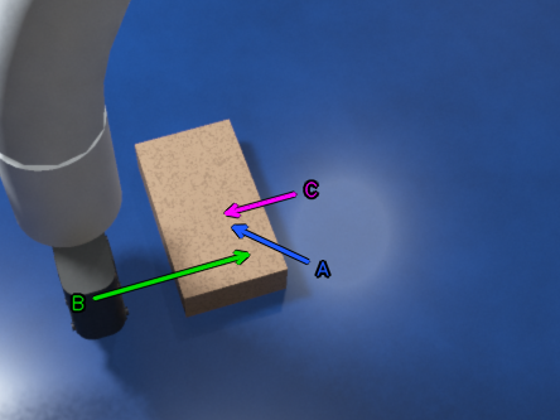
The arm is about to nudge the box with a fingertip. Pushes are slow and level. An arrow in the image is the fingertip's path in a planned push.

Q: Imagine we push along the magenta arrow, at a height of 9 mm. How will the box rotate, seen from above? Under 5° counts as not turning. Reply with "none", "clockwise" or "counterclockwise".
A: none
